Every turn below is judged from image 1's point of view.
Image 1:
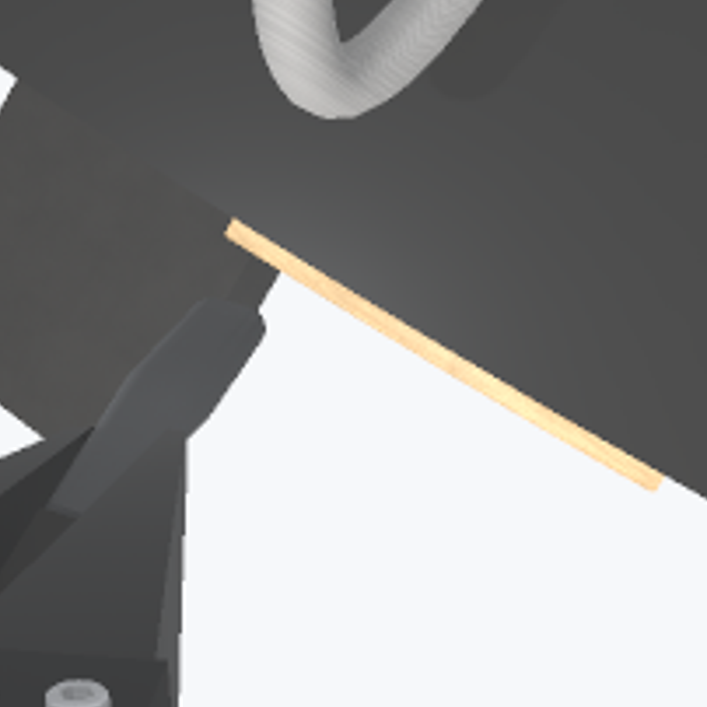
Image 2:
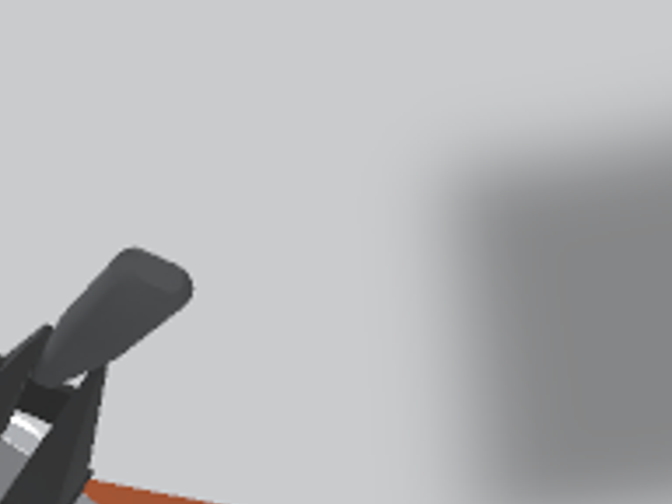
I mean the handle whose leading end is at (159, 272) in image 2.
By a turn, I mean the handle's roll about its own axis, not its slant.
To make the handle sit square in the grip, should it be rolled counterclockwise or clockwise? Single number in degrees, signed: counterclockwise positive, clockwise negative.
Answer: 14

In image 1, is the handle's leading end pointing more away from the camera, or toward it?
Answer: away
